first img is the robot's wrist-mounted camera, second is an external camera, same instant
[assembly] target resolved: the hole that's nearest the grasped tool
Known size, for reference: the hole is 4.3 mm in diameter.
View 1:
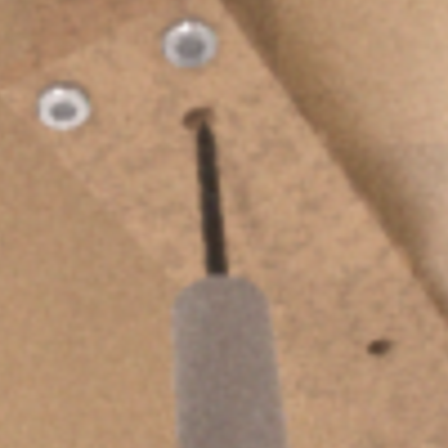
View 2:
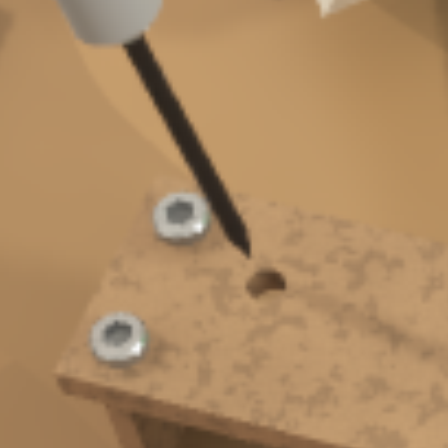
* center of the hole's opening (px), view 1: (199, 120)
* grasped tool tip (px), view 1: (203, 122)
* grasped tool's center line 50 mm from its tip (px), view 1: (229, 410)
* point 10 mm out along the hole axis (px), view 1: (208, 179)
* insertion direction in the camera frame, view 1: [-0.14, -0.78, 0.61]
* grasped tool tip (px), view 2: (250, 257)
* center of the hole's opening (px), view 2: (266, 285)
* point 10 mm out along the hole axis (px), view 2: (248, 228)
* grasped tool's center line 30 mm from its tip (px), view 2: (141, 56)
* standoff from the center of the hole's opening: 2.8 mm
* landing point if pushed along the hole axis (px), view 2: (254, 272)
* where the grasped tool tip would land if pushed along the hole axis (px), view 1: (201, 106)
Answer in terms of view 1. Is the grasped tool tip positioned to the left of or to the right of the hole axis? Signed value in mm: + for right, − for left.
0.4
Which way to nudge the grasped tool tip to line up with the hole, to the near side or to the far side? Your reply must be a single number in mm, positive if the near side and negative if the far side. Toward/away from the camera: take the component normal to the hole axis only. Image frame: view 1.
-2.2
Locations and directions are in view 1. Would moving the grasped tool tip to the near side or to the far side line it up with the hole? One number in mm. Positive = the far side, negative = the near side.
2.2
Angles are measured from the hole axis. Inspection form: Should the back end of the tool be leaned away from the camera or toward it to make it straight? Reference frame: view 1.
The back end should be leaned 13° away from the camera.
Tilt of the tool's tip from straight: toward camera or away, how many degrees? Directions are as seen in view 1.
Away, 13°
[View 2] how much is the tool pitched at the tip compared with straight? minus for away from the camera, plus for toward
+10°
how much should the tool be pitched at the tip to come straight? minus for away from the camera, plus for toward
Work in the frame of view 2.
-10°
